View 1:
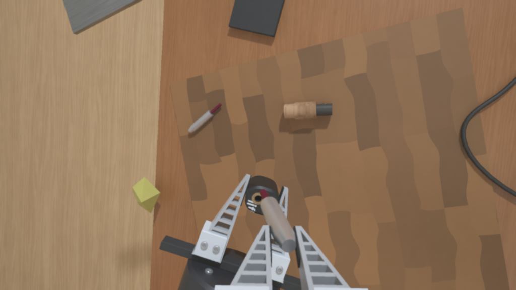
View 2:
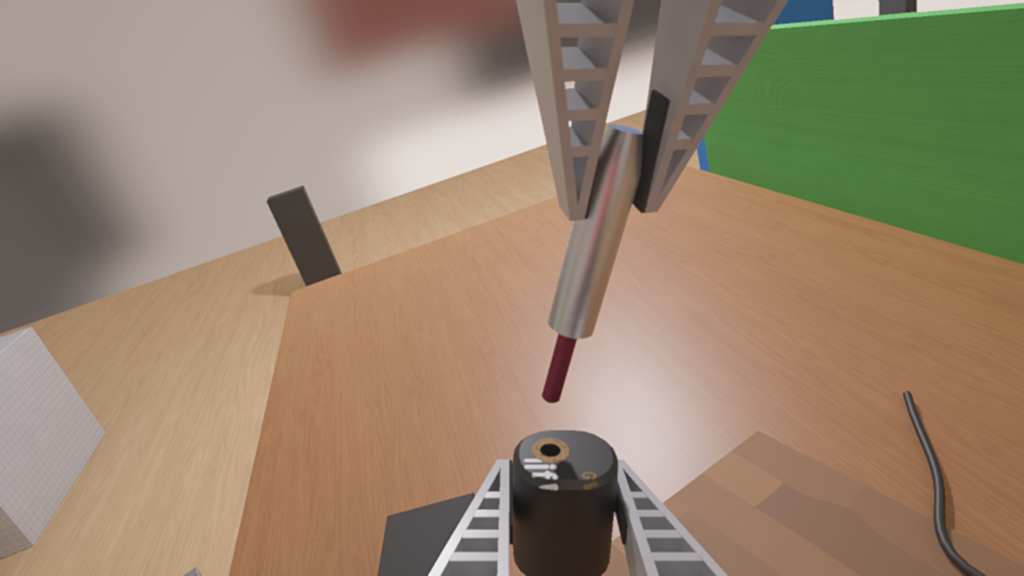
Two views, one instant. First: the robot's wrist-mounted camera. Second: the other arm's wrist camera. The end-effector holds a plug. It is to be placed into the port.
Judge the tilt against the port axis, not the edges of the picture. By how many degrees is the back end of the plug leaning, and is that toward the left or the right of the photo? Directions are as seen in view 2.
11°, toward the right.
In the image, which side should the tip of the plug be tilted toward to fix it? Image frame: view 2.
Right
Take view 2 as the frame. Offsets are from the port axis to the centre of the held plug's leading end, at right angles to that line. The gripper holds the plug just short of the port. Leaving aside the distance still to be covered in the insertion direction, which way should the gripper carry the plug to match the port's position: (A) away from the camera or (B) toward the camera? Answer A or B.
B
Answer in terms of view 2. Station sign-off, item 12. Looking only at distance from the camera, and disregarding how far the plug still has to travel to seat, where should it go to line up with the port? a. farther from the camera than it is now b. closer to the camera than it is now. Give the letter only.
b
